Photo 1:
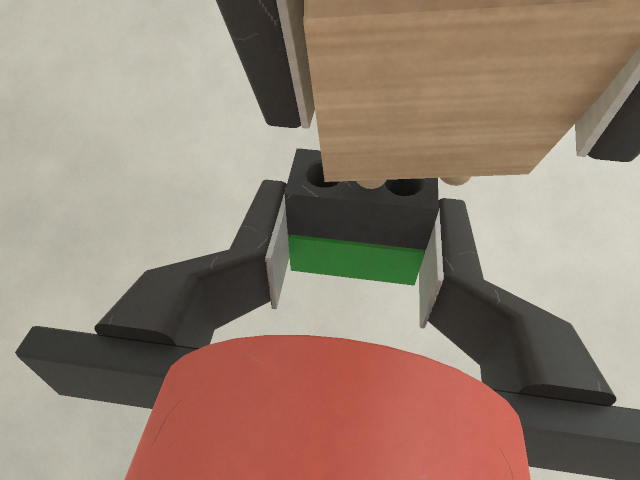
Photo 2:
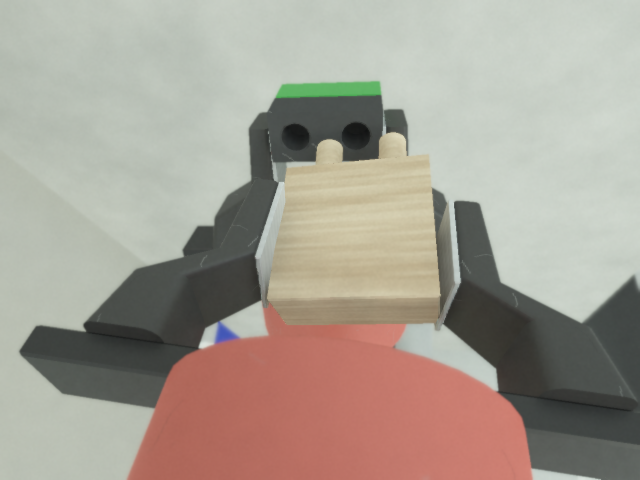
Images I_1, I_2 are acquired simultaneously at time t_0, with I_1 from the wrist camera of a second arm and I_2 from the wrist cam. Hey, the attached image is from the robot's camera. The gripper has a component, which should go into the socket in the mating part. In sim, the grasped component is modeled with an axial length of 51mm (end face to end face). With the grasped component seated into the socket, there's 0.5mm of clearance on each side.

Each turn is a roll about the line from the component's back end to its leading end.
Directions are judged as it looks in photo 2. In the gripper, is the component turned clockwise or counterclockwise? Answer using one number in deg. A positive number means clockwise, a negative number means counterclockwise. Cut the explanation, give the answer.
-12
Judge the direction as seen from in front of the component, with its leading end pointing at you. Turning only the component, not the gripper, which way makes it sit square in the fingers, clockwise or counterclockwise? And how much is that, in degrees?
12° counterclockwise
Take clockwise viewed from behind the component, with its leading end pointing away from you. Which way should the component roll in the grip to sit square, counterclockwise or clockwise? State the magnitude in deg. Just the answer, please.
12° clockwise
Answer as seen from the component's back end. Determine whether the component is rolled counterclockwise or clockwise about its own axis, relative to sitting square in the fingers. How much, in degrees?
12° counterclockwise
